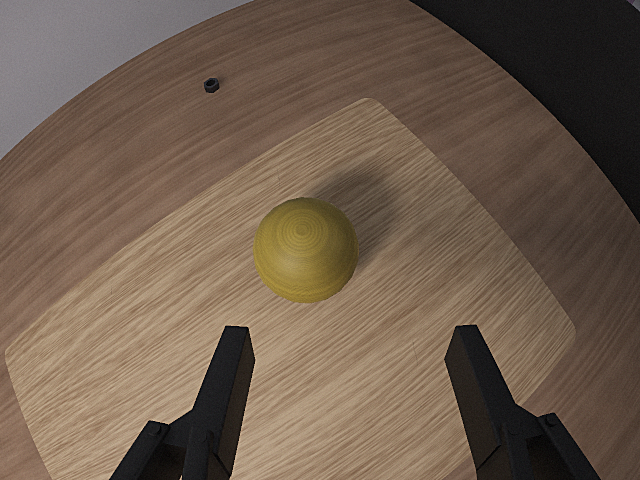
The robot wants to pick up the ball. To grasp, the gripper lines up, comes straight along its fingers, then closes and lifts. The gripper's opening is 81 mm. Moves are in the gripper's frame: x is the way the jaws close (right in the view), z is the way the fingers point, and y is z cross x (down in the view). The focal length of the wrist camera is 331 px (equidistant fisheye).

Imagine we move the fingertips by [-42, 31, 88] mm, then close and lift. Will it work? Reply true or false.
false

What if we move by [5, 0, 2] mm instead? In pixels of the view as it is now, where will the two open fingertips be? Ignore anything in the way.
[266, 342] and [460, 339]

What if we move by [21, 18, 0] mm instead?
[305, 373] and [480, 366]

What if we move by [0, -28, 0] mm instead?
[241, 290] and [466, 290]

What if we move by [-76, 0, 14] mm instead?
[114, 309] and [268, 322]
